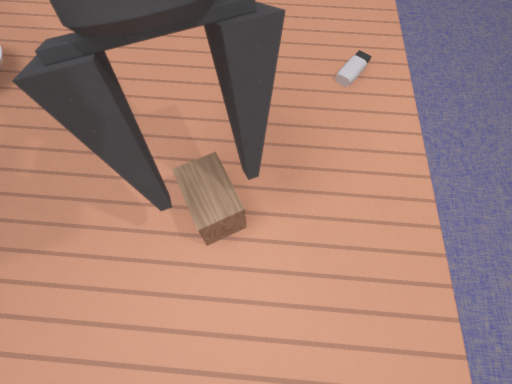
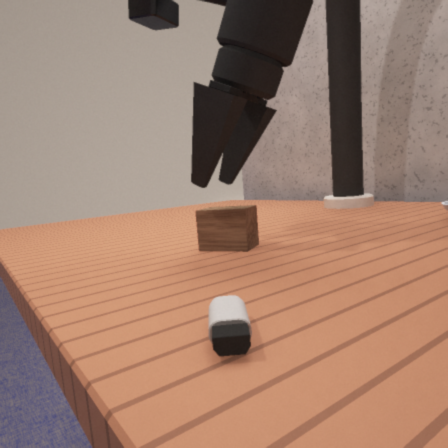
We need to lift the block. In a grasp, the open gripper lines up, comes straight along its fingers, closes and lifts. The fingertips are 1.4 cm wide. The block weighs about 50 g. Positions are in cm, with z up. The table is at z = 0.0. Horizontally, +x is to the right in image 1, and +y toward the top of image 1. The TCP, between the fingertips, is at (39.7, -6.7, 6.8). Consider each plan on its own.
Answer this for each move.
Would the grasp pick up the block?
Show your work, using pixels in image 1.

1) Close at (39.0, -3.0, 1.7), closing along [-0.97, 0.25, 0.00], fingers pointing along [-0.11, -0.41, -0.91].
Open fingertips: (185, 168) and (241, 181)
Their height above the table: 1.7 cm
Way in: clear.
The fingers overlap it by 2.7 cm from their tips.
They meet a corner or a slope.
That's too steep for friction to hold.
Answer: No.

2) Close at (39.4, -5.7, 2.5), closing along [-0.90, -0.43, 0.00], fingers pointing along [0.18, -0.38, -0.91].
Open fingertips: (184, 213) and (242, 188)
Their height above the table: 2.5 cm
Way in: clear.
The fingers overlap it by 2.3 cm from their tips.
Width at the pads: 3.5 cm
Once gripped, the pads press on it head-on.
Weight: about 50 g
Center of mass: (211, 199)
The pads can hold that.
Answer: Yes.

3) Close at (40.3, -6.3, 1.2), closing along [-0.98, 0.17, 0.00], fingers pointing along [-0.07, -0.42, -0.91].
Open fingertips: (197, 209) and (256, 218)
Their height above the table: 1.2 cm
Way in: a finger hits the block at (189, 168).
Answer: No.

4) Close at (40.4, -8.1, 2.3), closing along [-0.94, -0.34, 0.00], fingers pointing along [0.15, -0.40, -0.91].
Open fingertips: (193, 241) and (256, 220)
Their height above the table: 2.3 cm
Way in: clear.
The fingers overlap it by 2.4 cm from their tips.
Width at the pads: 3.7 cm
Once gripped, the pads press on it head-on.
Weight: about 50 g
Center of mass: (211, 199)
The pads can hold that.
Answer: Yes.

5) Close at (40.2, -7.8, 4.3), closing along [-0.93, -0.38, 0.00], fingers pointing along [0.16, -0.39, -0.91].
Open fingertips: (185, 231) and (253, 205)
Their height above the table: 4.3 cm
Way in: clear.
The fingers overlap it by 0.3 cm from their tips.
Width at the pads: 3.6 cm
Once gripped, the pads press on it about 5° from head-on.
Weight: about 50 g
Center of mass: (211, 199)
The pads can hold that.
Answer: Yes.

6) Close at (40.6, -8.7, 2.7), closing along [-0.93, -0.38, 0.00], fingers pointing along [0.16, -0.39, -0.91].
Open fingertips: (194, 248) and (258, 224)
Their height above the table: 2.7 cm
Way in: clear.
The fingers overlap it by 2.1 cm from their tips.
Width at the pads: 3.6 cm
Once gripped, the pads press on it head-on.
Weight: about 50 g
Center of mass: (211, 199)
The pads can hold that.
Answer: Yes.
